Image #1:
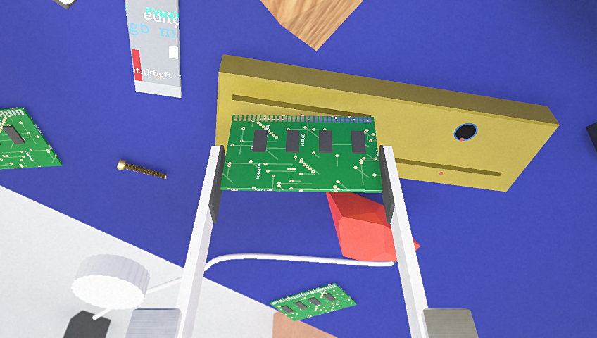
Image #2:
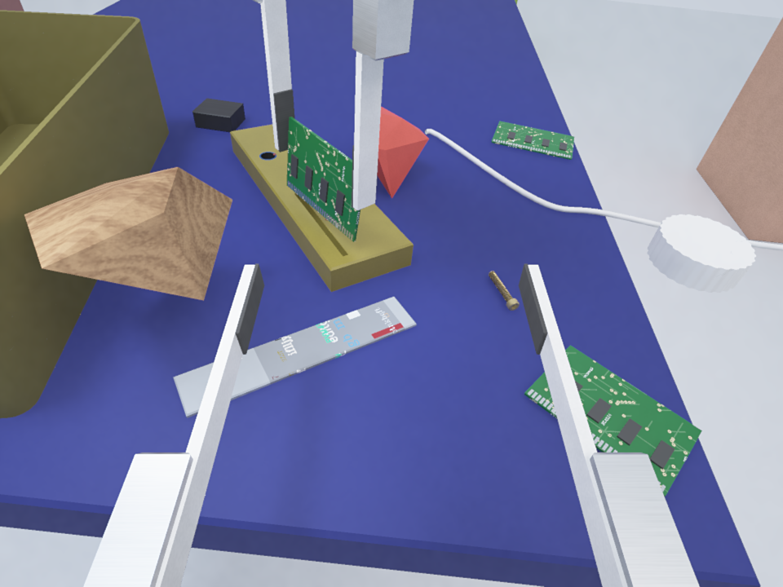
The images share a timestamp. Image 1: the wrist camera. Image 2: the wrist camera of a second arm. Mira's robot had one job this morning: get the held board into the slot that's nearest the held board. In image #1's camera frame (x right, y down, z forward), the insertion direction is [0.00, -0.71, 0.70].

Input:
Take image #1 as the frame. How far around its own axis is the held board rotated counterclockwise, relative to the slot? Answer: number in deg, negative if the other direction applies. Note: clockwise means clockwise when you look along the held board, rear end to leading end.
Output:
10
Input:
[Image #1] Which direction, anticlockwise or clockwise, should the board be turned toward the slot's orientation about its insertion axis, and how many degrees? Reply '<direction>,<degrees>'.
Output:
clockwise,10
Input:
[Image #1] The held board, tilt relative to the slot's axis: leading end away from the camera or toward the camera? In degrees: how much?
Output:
7° toward
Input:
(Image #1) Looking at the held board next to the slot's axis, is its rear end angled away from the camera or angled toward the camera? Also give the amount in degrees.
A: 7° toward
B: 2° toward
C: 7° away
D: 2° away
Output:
C
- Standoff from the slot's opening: 7 mm
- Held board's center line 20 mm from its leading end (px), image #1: (302, 150)
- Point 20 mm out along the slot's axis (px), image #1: (303, 136)
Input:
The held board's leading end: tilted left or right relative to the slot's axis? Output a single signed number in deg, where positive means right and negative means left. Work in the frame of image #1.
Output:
1
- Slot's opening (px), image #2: (319, 221)
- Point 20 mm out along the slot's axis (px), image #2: (318, 190)
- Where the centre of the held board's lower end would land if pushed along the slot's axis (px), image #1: (303, 108)
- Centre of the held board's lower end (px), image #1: (303, 116)
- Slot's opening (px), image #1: (303, 108)
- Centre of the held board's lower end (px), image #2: (319, 211)
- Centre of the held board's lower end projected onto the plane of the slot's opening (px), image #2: (319, 221)
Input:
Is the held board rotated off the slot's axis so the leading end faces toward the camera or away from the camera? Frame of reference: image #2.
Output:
Toward
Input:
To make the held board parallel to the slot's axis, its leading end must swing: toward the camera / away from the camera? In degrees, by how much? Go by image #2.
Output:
3° away
